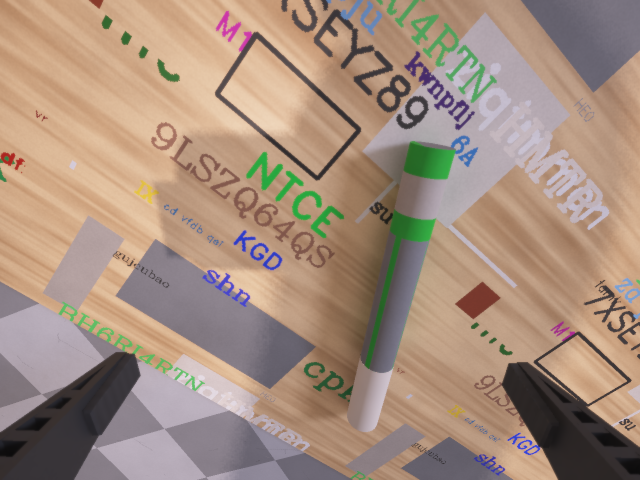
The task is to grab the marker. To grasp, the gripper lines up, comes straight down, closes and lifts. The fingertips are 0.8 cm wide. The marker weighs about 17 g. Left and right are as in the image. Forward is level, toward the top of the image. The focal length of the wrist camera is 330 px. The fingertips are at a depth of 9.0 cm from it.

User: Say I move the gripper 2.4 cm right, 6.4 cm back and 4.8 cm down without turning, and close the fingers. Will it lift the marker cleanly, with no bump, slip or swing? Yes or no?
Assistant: No

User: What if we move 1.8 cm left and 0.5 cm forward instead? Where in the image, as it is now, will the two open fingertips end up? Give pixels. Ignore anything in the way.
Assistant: (67, 349) and (438, 359)

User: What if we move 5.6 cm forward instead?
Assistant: (78, 157) and (566, 166)

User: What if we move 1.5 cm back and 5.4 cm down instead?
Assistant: (209, 298) and (436, 303)
